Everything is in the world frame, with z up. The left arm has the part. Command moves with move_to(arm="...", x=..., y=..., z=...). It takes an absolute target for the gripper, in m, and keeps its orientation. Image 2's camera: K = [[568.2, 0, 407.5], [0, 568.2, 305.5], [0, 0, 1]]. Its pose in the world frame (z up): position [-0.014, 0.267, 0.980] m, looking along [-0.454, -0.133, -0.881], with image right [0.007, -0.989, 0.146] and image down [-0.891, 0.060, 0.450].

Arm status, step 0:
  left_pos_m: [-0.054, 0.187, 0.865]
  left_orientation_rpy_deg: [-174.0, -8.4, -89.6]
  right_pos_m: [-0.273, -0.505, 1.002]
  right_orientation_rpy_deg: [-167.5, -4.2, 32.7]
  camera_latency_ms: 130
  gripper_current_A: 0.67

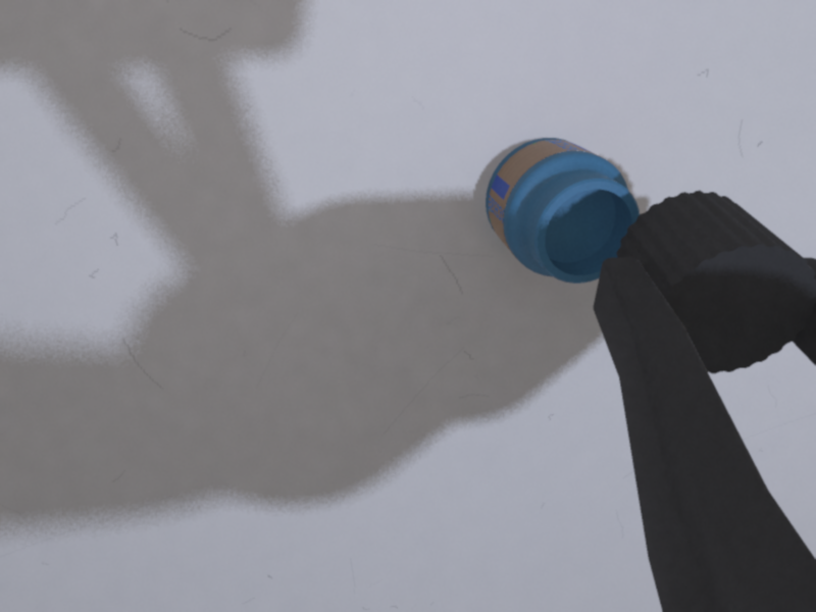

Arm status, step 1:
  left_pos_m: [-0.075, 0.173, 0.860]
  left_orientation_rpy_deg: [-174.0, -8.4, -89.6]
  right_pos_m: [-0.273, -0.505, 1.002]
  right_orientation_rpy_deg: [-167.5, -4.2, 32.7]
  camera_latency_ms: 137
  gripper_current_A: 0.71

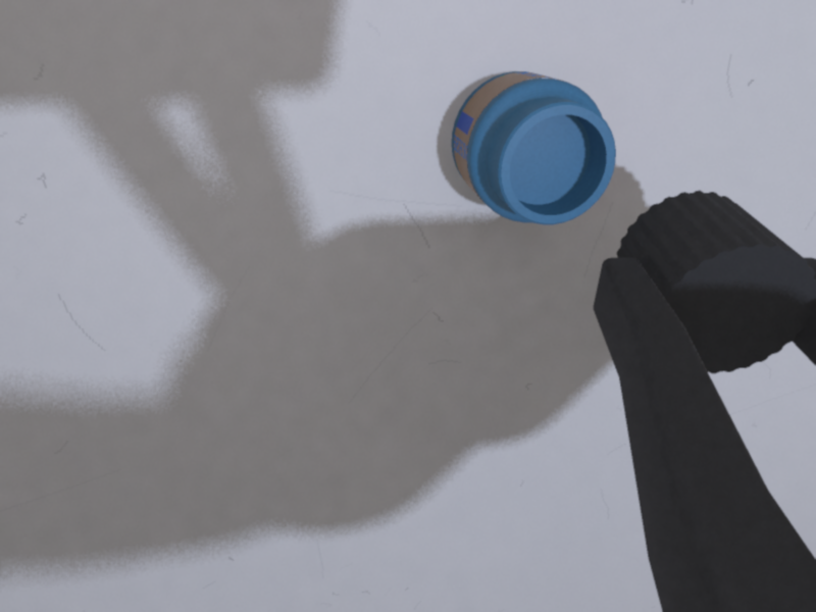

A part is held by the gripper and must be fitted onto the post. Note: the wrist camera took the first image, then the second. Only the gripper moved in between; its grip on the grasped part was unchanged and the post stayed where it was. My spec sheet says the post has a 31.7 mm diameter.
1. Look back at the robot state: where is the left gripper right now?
[-0.075, 0.173, 0.860]
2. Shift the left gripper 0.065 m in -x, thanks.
move_to(arm="left", x=-0.140, y=0.173, z=0.860)
